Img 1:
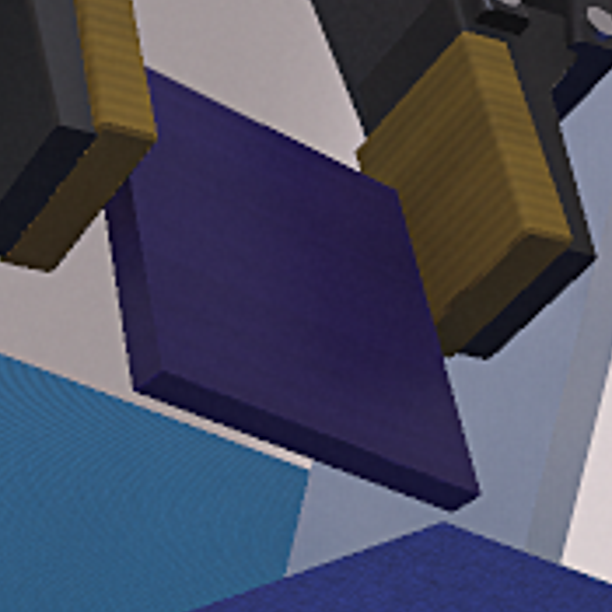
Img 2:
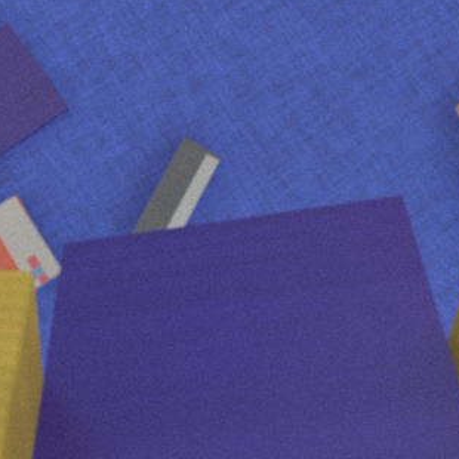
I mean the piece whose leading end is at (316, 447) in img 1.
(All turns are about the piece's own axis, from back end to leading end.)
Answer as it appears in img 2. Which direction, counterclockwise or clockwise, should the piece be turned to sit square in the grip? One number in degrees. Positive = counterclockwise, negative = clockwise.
-13.1
